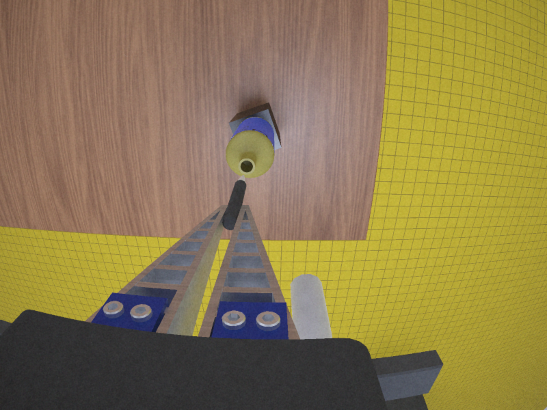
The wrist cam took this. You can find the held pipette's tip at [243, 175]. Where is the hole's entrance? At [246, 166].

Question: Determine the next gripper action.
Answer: It's lined up and straight, so slide it straight in.

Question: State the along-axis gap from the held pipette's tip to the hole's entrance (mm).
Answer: 22.1 mm

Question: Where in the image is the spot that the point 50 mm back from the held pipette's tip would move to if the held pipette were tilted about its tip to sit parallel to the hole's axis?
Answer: [234, 206]

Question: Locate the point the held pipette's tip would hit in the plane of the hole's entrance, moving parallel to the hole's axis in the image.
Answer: [245, 166]
